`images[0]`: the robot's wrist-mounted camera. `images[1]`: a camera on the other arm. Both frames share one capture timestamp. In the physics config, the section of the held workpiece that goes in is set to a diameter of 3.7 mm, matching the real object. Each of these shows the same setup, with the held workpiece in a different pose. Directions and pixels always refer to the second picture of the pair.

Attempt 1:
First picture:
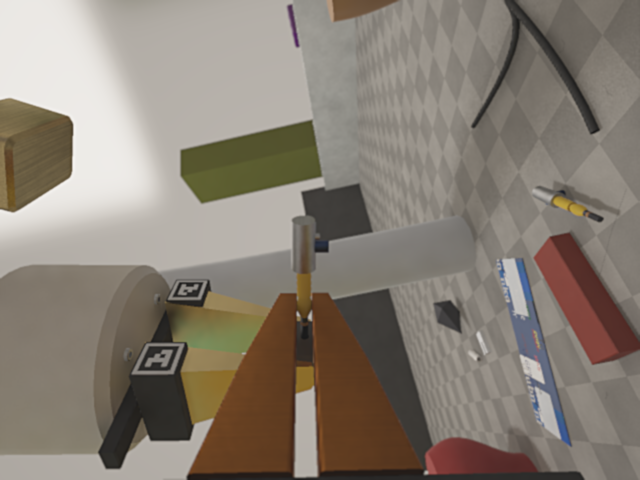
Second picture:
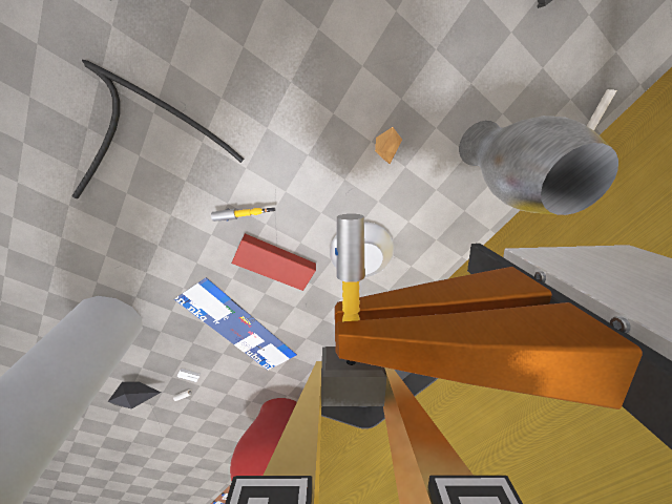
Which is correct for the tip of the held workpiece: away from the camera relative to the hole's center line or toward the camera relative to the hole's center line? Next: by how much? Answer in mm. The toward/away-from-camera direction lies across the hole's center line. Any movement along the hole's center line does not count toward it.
toward, 0.1 mm
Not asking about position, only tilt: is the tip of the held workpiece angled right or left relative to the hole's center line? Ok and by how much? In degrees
right, 2 deg

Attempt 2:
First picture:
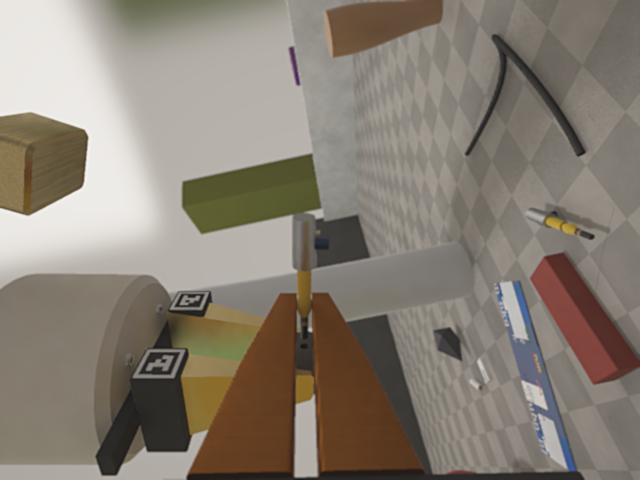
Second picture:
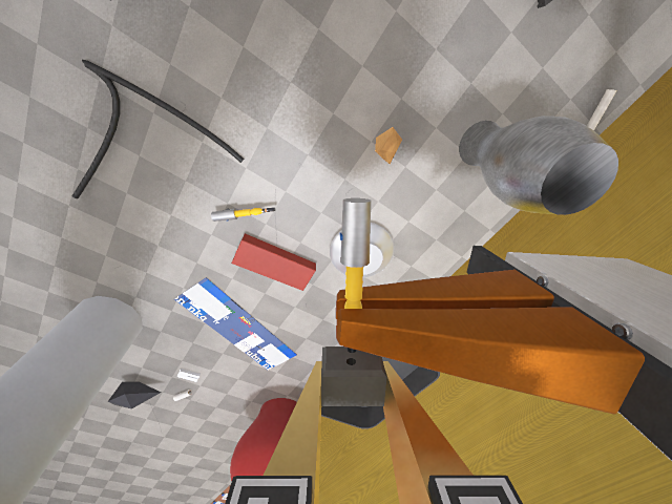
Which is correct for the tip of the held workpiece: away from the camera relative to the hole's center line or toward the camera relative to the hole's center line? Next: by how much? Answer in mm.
0.0 mm
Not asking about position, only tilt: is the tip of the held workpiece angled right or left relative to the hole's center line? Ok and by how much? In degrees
0 deg

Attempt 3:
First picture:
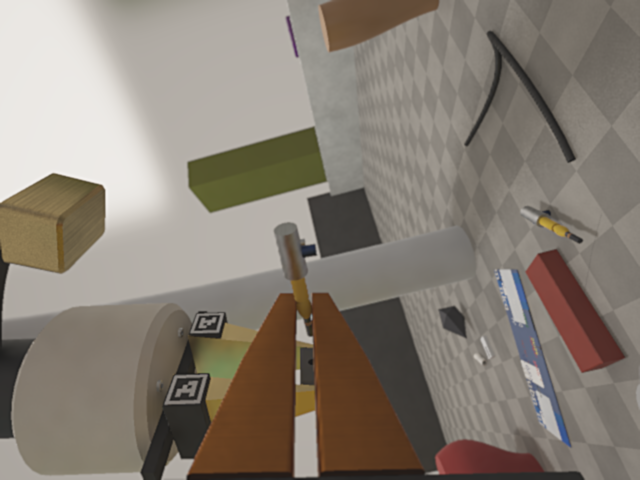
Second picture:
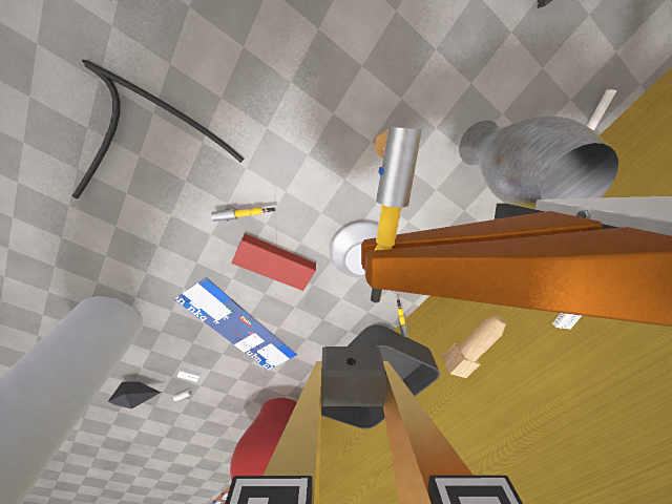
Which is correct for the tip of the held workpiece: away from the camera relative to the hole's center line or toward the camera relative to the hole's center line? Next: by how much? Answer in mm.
away, 1.8 mm
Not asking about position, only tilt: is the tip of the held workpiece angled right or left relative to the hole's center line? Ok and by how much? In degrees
left, 5 deg

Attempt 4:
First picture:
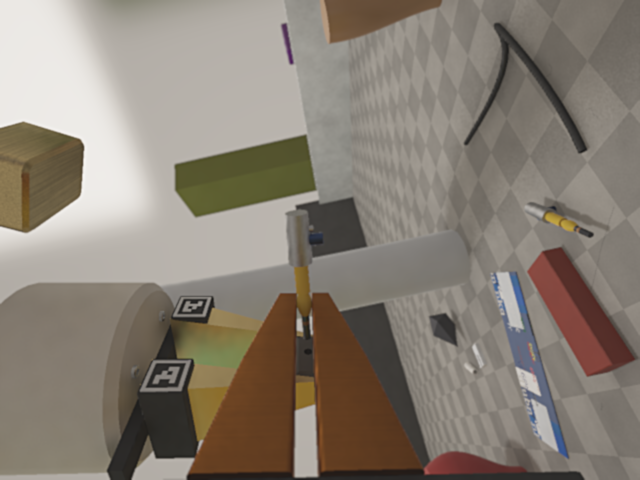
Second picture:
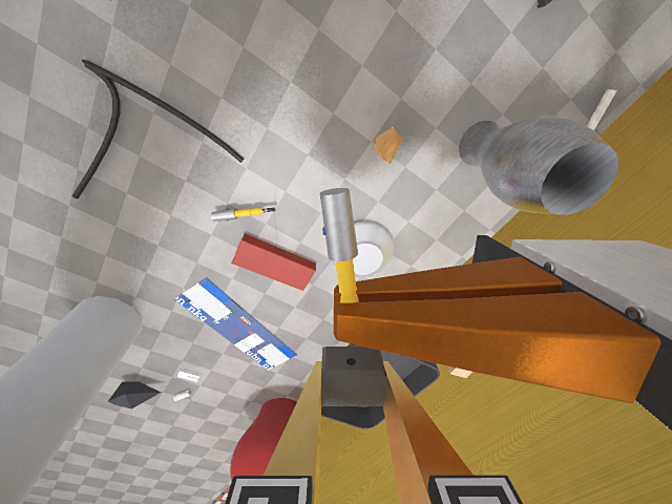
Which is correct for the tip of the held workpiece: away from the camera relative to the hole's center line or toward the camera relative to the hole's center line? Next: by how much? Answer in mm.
toward, 0.3 mm
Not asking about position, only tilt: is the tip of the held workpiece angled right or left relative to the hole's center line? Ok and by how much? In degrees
right, 8 deg

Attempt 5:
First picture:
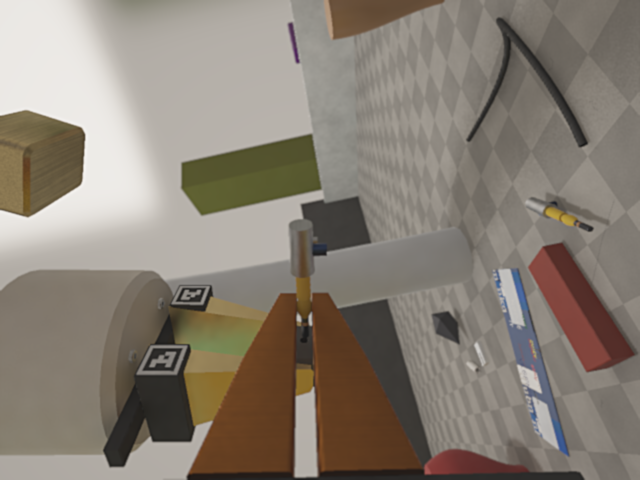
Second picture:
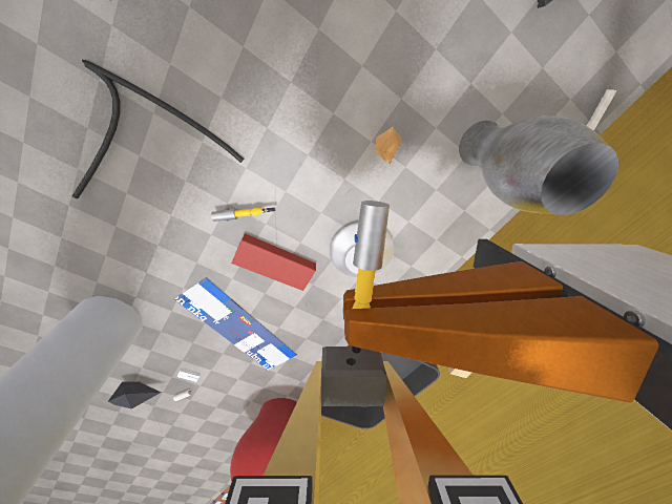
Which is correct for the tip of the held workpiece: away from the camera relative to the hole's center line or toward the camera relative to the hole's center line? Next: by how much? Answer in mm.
away, 0.9 mm
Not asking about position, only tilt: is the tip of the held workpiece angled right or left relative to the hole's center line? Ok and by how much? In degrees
left, 4 deg
